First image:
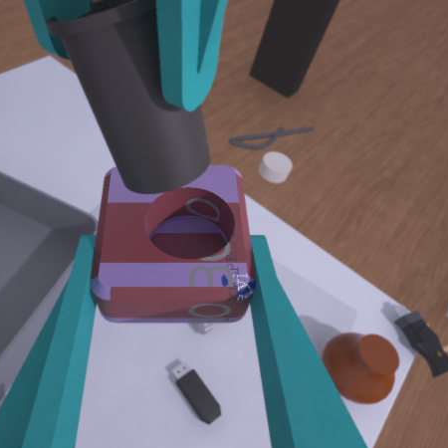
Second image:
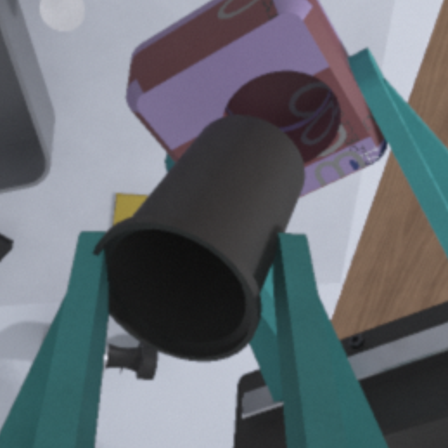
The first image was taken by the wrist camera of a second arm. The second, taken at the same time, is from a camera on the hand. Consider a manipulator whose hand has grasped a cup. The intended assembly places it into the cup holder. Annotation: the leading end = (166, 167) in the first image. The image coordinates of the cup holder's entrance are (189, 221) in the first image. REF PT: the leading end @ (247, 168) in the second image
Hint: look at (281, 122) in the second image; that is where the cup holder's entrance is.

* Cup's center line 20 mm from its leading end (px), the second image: (211, 228)
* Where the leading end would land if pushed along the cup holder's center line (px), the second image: (243, 120)
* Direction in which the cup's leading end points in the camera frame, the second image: [0.36, -0.59, 0.72]
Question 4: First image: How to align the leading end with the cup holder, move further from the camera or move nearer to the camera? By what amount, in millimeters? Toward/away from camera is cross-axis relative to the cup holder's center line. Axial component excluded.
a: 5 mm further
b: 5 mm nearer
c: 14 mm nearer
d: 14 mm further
b
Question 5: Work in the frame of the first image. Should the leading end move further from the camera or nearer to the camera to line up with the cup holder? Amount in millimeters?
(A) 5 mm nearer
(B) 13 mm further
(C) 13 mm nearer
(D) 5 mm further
A
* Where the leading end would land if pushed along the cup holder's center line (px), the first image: (167, 207)
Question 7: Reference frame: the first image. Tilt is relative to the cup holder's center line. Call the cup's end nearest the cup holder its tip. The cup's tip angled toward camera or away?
toward
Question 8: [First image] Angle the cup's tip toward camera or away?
away
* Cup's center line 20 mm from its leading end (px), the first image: (142, 89)
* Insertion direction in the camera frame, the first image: [0.00, 0.57, 0.82]
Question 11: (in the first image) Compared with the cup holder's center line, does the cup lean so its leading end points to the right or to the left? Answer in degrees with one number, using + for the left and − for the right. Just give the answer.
-15.0
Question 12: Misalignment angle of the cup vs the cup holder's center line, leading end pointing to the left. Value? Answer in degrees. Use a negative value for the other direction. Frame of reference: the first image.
-15.0
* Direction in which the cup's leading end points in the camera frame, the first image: [0.25, 0.75, 0.61]
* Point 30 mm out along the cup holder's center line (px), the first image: (194, 135)
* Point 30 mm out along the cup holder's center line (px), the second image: (295, 221)
